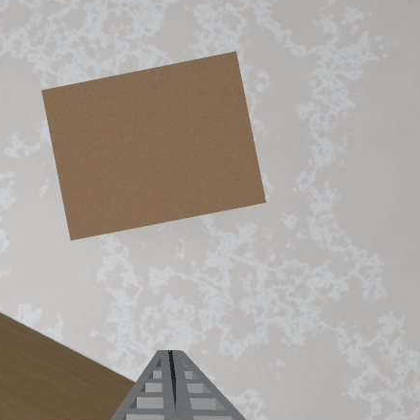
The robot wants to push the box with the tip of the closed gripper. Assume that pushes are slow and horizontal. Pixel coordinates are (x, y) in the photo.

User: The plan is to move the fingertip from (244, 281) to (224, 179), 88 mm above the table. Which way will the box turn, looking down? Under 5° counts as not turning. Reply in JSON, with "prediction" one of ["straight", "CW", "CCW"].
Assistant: {"prediction": "CCW"}
